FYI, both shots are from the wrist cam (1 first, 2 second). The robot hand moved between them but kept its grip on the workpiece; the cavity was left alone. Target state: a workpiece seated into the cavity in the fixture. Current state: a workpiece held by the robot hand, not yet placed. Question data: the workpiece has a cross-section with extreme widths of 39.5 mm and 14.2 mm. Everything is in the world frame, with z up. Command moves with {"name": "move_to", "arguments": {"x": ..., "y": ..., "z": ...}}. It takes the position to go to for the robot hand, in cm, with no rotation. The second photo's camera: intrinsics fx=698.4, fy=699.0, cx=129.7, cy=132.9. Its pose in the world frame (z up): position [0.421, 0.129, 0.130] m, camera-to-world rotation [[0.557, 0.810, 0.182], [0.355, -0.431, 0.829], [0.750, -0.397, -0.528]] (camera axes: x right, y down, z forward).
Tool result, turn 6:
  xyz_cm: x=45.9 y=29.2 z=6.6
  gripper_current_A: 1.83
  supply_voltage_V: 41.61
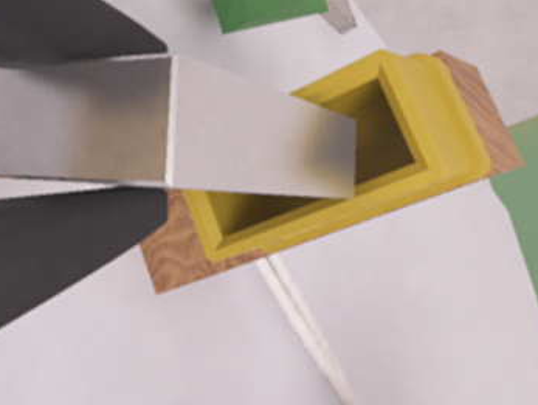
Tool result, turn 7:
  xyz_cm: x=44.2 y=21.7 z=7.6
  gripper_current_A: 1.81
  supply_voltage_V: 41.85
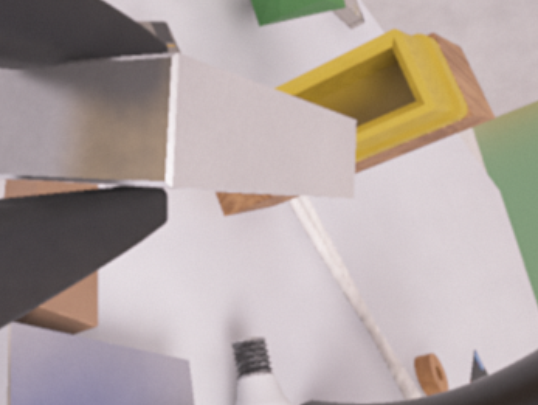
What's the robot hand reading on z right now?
7.6

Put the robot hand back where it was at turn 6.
{"name": "move_to", "arguments": {"x": 45.9, "y": 29.2, "z": 6.6}}

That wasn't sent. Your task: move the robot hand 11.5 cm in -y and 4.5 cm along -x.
{"name": "move_to", "arguments": {"x": 39.7, "y": 10.2, "z": 7.6}}
